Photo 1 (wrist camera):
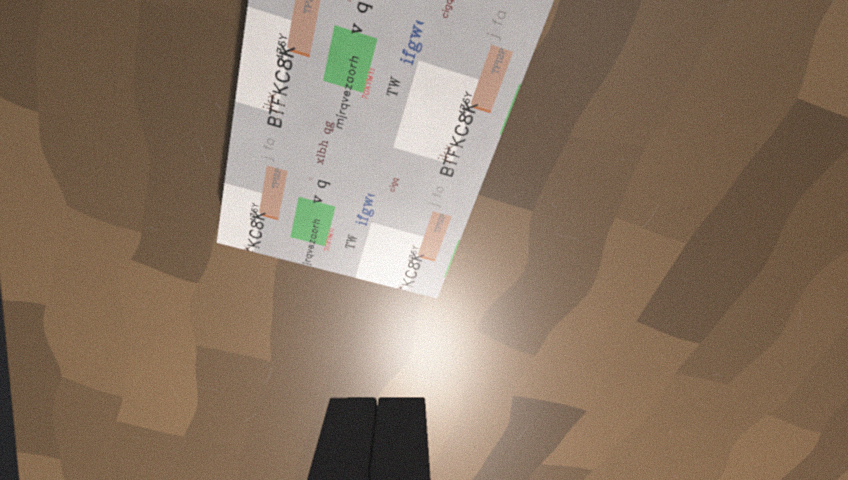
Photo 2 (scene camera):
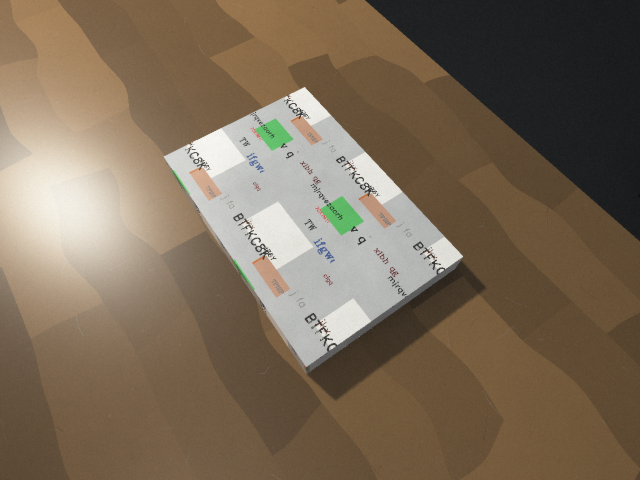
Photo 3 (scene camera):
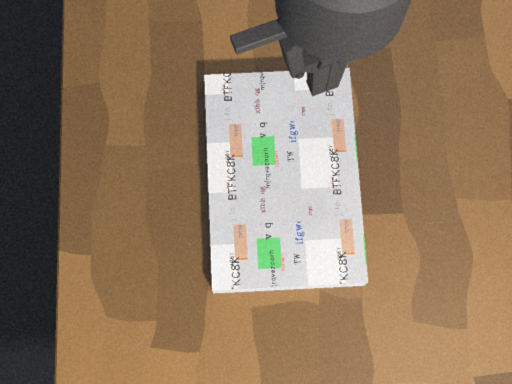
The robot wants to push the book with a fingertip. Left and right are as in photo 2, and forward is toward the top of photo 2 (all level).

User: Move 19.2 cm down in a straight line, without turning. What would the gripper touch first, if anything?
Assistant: The book
